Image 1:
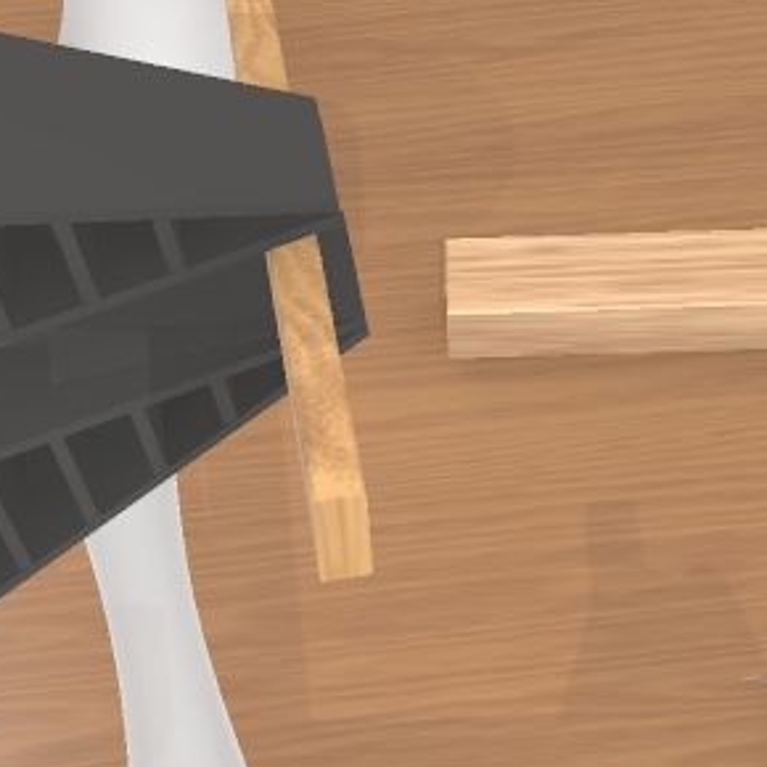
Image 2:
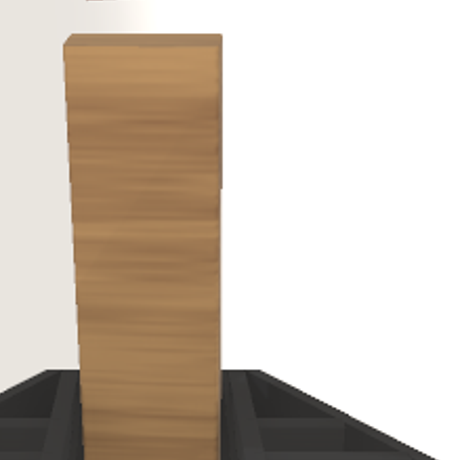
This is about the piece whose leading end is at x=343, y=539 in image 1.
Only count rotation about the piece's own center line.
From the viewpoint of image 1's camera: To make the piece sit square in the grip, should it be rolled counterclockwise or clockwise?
counterclockwise
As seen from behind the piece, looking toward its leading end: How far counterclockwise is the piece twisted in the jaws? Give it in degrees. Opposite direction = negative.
6
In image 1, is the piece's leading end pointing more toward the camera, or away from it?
toward
